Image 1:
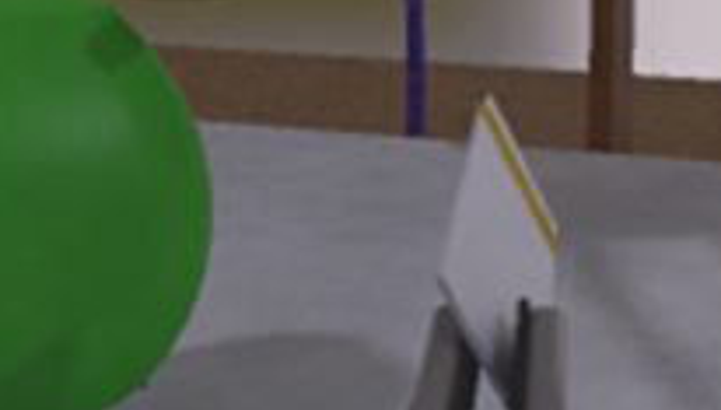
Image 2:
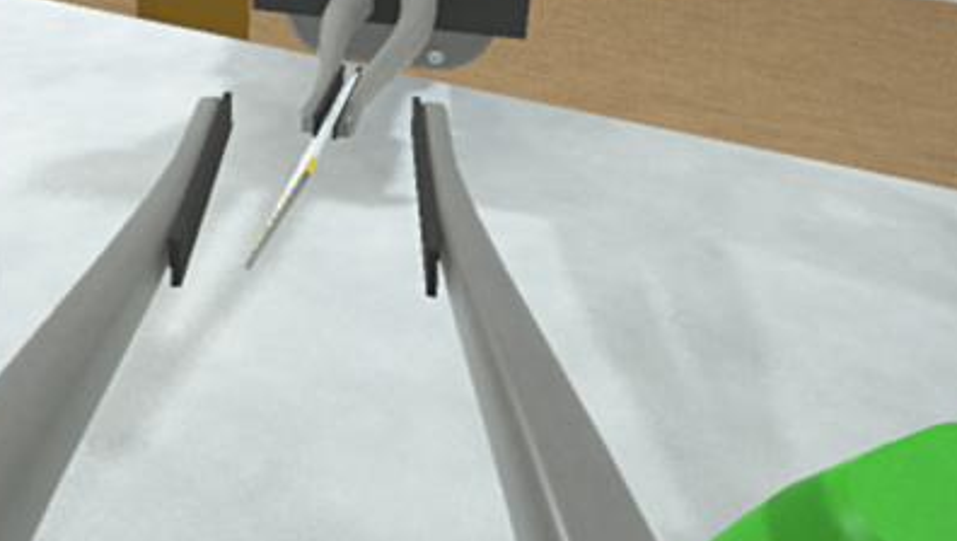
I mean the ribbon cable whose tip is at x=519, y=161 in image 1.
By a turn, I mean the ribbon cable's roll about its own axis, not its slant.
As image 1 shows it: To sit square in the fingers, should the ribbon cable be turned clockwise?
yes
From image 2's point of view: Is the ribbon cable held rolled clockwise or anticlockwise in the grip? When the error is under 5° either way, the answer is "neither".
clockwise
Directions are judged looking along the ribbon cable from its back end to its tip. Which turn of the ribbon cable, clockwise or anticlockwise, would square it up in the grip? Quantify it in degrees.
27° clockwise
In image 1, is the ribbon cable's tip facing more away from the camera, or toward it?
away
